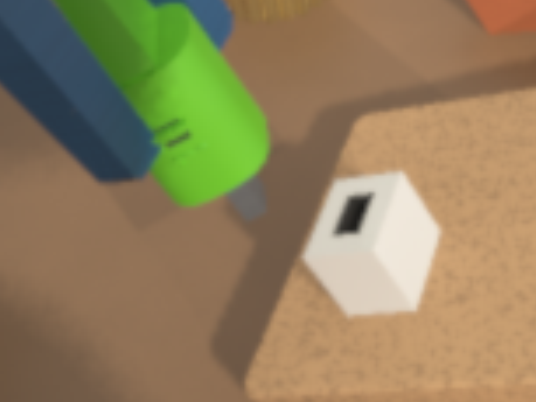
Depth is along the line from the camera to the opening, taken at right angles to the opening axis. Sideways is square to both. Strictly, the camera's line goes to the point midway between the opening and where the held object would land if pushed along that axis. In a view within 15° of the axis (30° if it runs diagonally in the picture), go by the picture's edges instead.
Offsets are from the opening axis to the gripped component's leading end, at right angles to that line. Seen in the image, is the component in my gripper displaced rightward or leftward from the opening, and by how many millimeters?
Leftward, 10.1 mm

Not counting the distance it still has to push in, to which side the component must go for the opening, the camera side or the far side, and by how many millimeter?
To the camera side, 13.3 mm.

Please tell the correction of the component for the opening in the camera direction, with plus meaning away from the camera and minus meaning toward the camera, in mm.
-13.3 mm

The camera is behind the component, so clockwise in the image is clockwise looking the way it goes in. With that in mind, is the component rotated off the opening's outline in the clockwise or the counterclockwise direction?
It's rotated off in the counterclockwise direction.

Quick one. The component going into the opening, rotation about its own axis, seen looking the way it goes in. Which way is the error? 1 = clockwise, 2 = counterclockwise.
2

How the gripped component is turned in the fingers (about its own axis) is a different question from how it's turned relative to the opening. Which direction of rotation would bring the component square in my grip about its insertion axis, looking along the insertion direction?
Clockwise

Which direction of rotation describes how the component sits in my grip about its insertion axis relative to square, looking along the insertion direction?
Counterclockwise

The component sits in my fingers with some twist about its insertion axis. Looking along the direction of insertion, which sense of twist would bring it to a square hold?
Clockwise
